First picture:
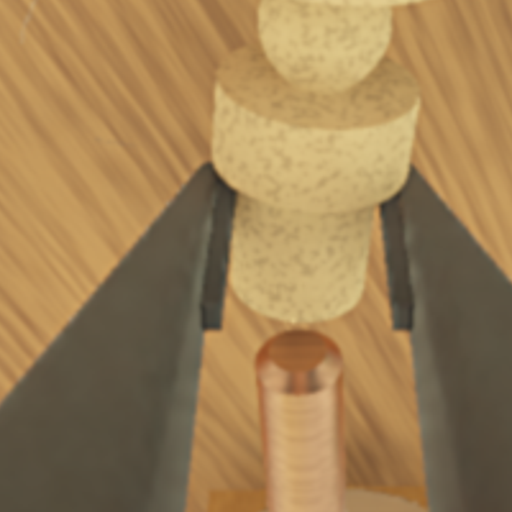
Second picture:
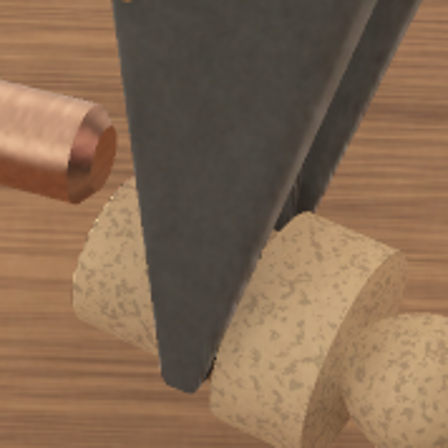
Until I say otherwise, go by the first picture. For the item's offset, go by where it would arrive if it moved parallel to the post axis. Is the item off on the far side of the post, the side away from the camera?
Yes
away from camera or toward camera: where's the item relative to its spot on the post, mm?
away from camera, 11.2 mm
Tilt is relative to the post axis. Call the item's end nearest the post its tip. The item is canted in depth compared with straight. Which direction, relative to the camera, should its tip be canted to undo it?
Away from the camera
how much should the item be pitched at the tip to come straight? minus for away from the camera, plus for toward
-5°
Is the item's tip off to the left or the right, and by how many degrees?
The left, 7°
